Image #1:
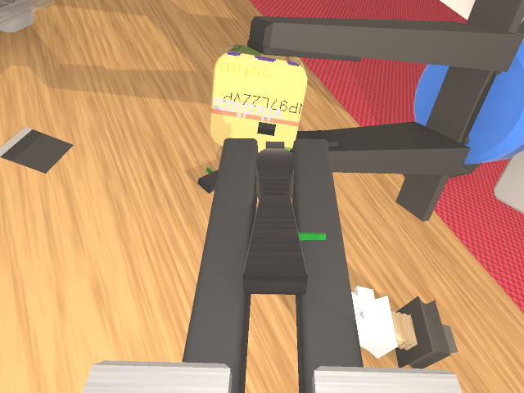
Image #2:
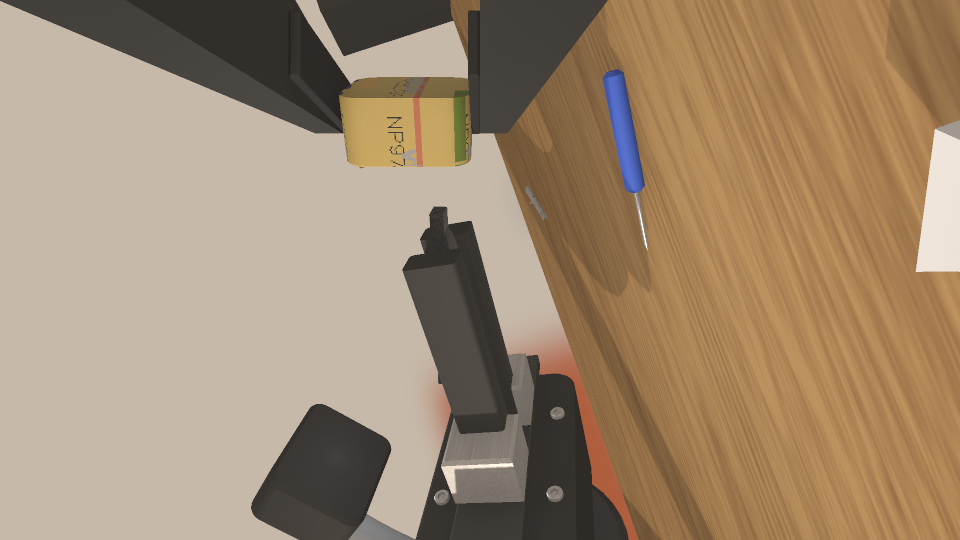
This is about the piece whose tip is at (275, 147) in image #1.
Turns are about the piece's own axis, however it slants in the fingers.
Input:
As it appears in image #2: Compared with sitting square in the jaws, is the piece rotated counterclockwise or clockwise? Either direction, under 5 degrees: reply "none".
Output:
none
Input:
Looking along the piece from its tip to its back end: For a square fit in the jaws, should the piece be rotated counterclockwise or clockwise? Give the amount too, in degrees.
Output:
0 degrees
